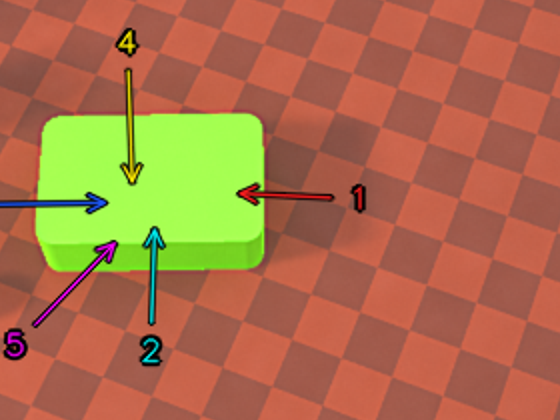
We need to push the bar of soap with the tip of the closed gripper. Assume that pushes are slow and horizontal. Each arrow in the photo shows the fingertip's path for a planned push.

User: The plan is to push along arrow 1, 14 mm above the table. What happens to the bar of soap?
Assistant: It slides along with almost no turn.
